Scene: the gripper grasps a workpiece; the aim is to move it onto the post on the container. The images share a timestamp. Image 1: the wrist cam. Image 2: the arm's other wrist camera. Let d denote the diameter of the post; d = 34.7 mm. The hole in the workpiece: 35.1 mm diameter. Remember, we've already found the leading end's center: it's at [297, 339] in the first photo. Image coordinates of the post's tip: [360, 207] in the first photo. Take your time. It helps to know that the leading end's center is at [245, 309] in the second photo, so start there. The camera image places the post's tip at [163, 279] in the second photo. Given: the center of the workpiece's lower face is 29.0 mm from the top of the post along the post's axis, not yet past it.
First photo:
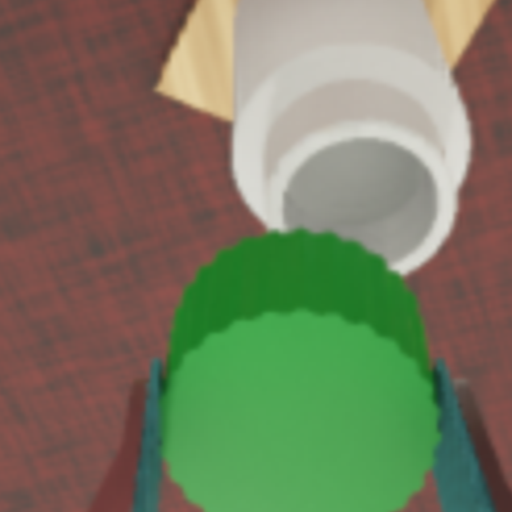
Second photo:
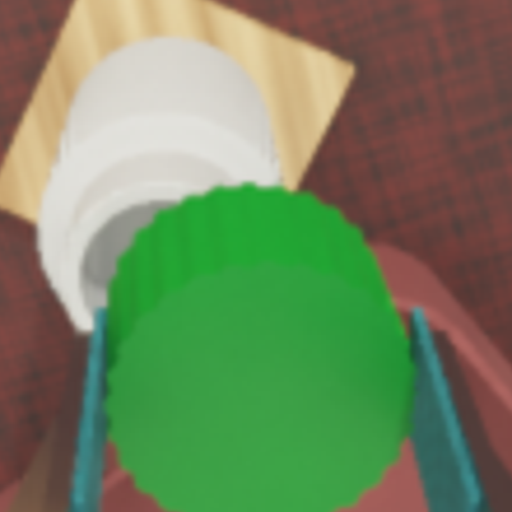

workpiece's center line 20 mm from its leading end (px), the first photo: [297, 413]
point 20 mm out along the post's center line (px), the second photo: [160, 330]
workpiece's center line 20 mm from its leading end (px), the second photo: [258, 383]
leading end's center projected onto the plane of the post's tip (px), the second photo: [237, 236]
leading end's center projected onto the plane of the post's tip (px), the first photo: [290, 243]
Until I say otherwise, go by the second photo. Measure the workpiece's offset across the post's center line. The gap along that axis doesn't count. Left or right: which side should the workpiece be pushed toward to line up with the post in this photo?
left
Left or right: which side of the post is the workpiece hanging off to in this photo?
right
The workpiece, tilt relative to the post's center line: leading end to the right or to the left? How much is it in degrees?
left, 3 degrees
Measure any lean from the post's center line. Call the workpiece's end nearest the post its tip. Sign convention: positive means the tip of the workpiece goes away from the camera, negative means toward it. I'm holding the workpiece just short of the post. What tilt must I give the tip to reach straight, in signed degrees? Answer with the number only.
5
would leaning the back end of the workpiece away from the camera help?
no
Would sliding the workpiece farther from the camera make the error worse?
No
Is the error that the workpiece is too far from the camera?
No
